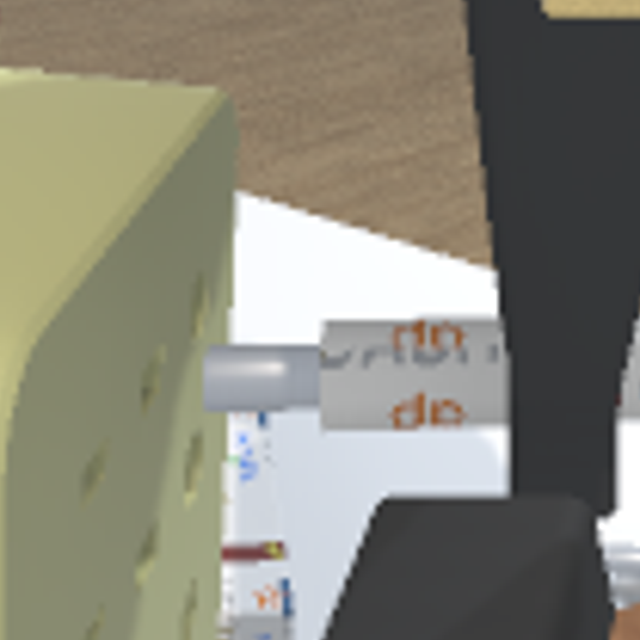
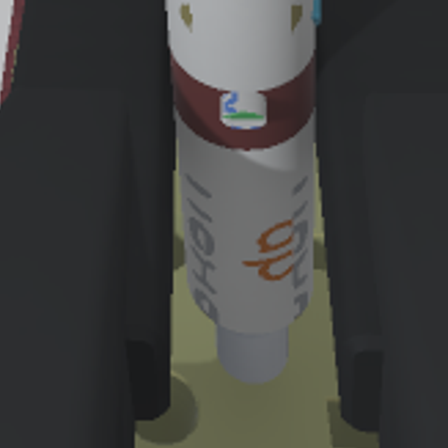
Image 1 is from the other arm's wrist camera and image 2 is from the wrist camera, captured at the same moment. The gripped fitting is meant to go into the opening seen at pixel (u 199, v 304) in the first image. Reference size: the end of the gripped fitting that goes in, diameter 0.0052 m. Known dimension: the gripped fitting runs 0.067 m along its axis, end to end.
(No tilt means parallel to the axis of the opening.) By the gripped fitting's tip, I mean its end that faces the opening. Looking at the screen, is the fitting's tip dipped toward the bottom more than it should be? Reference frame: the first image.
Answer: Yes
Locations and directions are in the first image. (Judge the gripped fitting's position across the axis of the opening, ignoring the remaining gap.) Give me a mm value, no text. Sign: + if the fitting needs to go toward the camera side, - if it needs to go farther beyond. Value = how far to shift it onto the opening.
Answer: -4.6
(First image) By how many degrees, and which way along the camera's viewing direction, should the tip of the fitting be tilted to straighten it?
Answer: 6° away from the camera
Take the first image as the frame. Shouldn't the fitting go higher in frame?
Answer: Yes
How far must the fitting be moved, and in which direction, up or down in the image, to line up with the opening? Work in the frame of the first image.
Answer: 5.8 mm up
